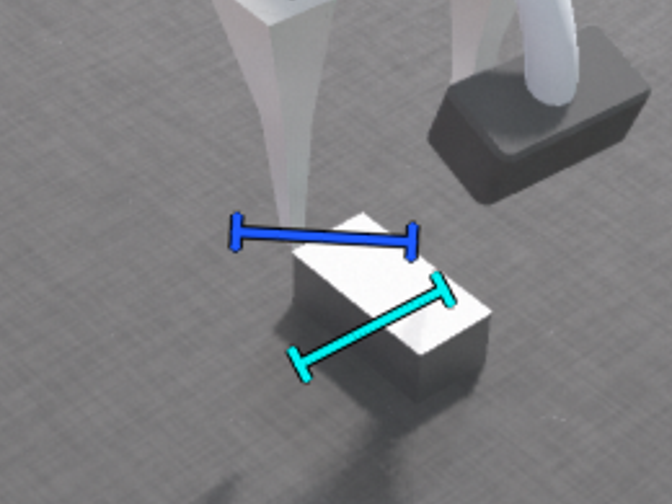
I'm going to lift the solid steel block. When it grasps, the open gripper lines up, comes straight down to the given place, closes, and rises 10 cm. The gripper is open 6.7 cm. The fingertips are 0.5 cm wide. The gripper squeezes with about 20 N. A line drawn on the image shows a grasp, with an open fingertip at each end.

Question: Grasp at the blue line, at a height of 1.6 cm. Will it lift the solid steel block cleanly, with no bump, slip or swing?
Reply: No
